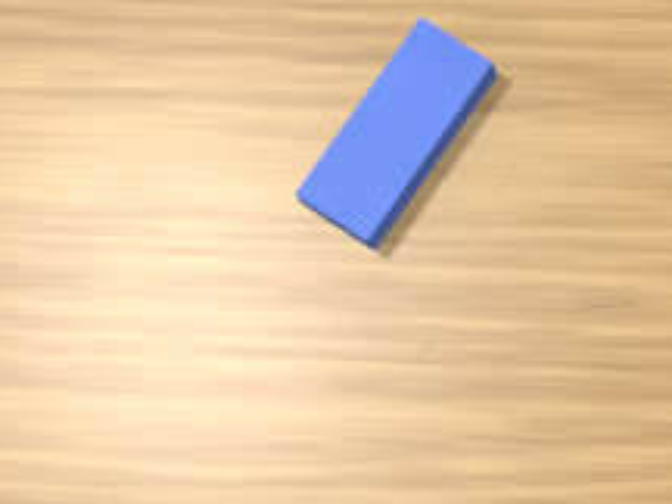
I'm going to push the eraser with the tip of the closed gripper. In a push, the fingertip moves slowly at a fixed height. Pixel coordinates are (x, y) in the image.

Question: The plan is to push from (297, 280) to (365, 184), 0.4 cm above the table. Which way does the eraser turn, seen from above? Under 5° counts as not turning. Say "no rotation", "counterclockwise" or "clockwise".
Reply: no rotation
